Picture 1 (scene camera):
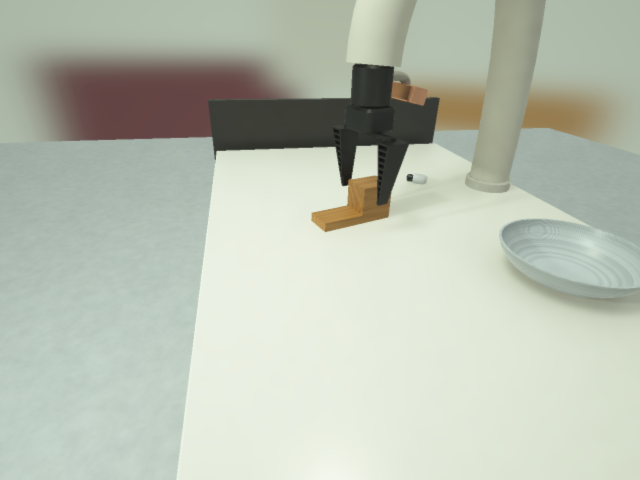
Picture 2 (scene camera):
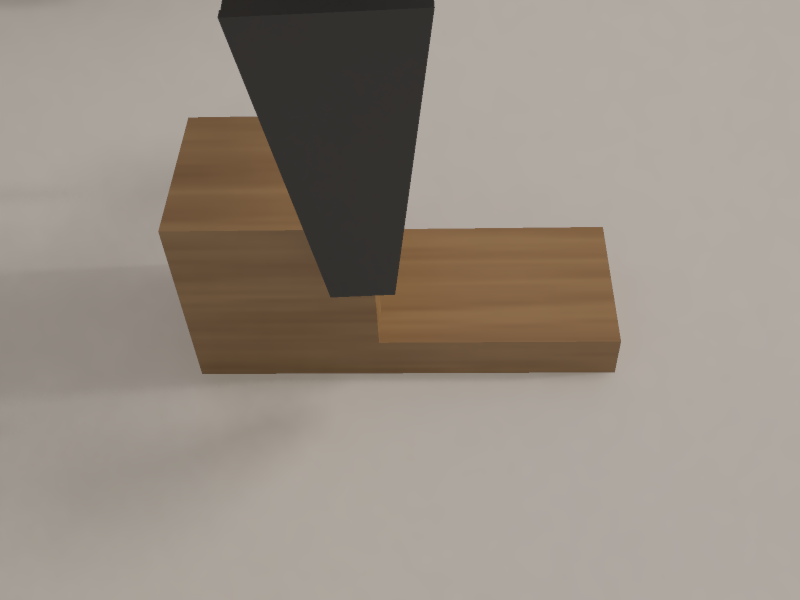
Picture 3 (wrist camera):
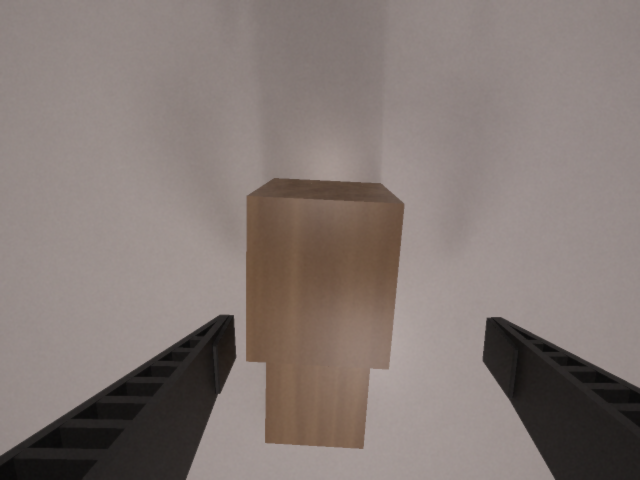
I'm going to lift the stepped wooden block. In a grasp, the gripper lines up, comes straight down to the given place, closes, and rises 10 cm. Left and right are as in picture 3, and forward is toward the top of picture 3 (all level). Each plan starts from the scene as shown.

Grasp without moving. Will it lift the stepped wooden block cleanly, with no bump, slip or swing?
Yes

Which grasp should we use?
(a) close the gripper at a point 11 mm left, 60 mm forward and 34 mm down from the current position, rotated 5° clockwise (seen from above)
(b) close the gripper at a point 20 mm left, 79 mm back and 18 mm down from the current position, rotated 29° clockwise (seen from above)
(a)

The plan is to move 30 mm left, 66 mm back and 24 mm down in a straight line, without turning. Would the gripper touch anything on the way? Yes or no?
No

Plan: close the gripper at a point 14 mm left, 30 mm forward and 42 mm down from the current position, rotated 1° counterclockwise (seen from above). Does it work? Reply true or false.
true

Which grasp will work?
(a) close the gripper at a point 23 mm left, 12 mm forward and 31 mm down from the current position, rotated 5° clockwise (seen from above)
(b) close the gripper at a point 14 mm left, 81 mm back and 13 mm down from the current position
(a)

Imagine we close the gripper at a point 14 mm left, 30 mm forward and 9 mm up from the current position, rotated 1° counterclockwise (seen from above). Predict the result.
It's held firmly, and lifts cleanly.

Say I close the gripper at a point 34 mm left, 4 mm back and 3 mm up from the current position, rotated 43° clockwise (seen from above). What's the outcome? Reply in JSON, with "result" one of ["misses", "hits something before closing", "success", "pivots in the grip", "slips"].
{"result": "slips"}

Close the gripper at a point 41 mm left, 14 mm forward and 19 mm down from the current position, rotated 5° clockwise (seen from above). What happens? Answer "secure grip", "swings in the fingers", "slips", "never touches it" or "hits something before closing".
hits something before closing

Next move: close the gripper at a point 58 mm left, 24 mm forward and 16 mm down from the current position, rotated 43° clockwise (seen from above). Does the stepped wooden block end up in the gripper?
No.

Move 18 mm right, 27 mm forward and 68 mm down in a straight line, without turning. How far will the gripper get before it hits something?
About 28 mm
